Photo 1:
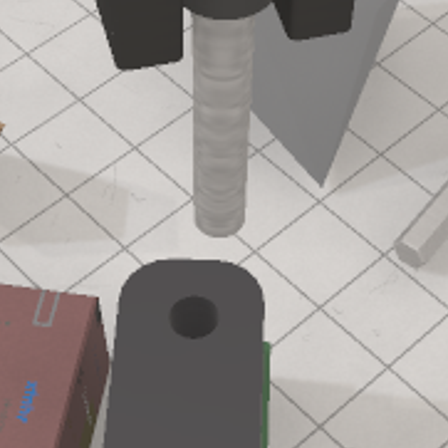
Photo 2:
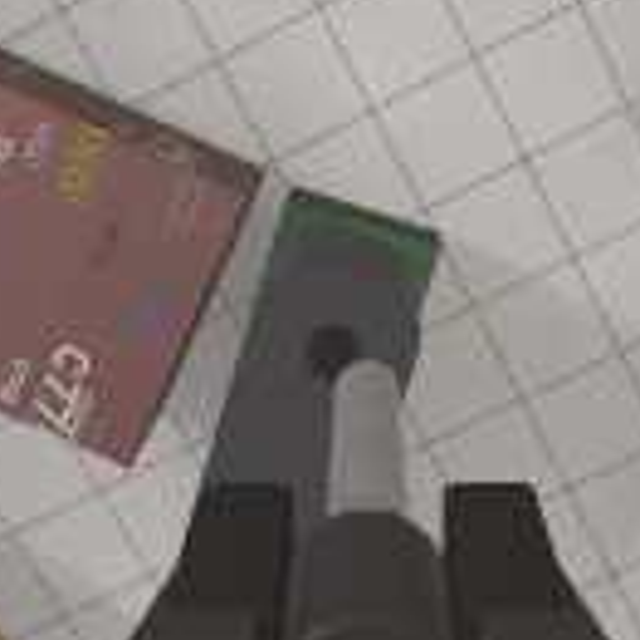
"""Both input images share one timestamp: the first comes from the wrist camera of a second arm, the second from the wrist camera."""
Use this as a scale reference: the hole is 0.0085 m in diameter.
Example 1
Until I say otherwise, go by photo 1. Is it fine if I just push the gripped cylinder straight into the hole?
No. Shift the gripped cylinder 5 mm left and 4 mm to the near side. Then push it straight in.
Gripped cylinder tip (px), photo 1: (219, 217)
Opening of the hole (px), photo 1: (194, 317)
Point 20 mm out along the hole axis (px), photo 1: (189, 248)
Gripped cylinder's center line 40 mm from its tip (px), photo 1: (223, 29)
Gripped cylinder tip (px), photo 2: (367, 390)
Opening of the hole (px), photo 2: (333, 353)
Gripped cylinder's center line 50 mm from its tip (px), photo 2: (368, 591)
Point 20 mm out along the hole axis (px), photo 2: (324, 402)
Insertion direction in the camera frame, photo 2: [0.03, -0.25, 0.97]
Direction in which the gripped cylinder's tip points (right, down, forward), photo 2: [0.00, -0.25, 0.97]
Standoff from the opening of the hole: 23 mm
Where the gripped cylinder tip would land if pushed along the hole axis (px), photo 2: (372, 336)
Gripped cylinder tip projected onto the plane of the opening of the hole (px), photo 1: (222, 297)

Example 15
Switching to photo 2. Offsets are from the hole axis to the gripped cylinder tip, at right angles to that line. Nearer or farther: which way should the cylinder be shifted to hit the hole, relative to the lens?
Farther

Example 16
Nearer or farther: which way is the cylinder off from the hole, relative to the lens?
Nearer
